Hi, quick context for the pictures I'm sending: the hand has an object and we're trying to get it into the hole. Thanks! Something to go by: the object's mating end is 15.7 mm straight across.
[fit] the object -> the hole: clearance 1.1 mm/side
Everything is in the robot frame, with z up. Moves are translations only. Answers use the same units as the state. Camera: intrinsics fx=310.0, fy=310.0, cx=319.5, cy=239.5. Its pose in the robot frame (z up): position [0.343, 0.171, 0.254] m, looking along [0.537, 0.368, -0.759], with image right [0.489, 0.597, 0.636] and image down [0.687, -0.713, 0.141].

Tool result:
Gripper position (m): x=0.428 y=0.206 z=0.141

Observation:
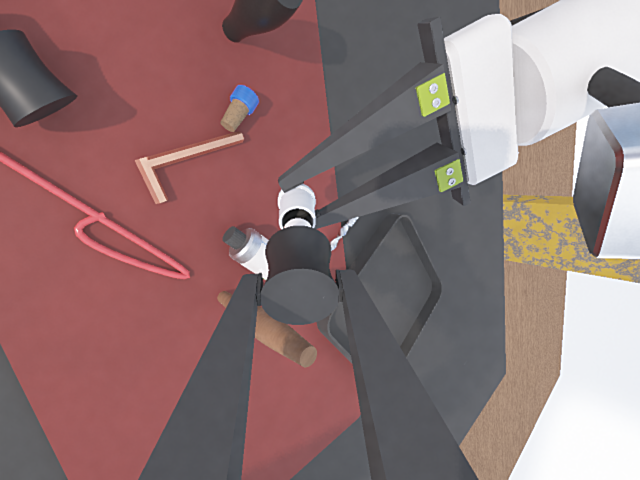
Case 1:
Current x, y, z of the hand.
x=0.428 y=0.206 z=0.141
